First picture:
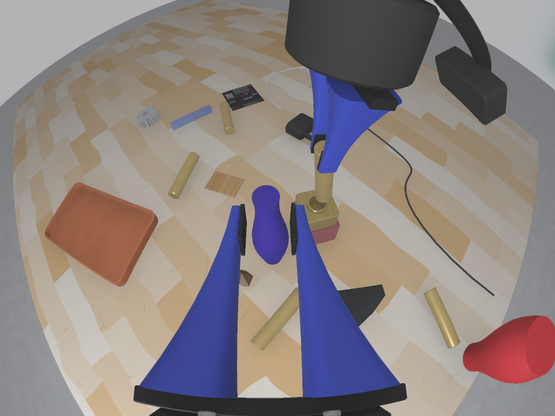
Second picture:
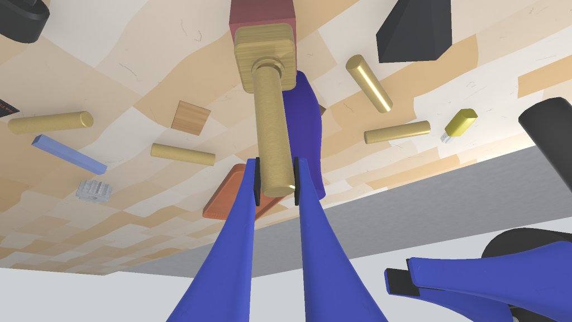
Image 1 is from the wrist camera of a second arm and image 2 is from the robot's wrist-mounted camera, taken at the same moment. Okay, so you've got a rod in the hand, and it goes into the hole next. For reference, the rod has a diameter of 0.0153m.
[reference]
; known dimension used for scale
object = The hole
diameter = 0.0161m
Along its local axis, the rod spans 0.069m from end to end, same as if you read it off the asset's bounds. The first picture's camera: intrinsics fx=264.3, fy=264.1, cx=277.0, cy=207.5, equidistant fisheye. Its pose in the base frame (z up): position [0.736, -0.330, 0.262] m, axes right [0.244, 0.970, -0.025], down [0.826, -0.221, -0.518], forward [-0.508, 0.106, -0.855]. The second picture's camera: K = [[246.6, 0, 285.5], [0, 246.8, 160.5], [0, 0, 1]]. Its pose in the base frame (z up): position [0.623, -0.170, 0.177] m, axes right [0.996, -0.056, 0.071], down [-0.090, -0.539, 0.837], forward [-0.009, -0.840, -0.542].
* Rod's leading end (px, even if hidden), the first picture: (323, 195)
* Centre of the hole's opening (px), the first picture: (317, 202)
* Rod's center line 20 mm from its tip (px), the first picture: (323, 184)
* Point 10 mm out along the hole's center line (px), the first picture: (318, 196)
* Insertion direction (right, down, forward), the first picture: [0.02, 0.52, 0.85]
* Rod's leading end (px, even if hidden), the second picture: (266, 76)
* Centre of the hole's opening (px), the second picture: (268, 74)
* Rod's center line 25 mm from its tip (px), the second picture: (270, 111)
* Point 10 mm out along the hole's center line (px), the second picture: (269, 85)
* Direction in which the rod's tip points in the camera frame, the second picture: [-0.12, -0.89, 0.43]
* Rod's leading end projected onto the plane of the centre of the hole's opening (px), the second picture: (265, 67)
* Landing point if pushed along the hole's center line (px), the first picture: (322, 200)

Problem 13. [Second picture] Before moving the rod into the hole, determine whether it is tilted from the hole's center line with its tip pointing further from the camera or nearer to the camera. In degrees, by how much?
Nearer, 7°

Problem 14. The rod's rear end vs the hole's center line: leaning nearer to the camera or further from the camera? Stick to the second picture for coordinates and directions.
Further

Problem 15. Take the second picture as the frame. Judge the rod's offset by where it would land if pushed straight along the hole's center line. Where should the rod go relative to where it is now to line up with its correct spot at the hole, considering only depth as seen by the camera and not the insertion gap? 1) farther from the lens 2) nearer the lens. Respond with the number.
1

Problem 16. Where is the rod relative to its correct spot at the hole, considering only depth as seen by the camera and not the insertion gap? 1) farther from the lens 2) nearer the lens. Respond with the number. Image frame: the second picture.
2

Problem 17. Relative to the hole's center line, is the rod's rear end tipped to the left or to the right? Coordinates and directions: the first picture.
Left

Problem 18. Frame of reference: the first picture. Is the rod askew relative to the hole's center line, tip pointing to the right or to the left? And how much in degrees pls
Right, 5°

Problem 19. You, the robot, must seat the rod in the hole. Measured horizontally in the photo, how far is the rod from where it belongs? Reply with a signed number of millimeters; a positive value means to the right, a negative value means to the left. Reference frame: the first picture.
+4 mm

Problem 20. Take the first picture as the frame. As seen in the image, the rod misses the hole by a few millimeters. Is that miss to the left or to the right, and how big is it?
To the right, 4 mm
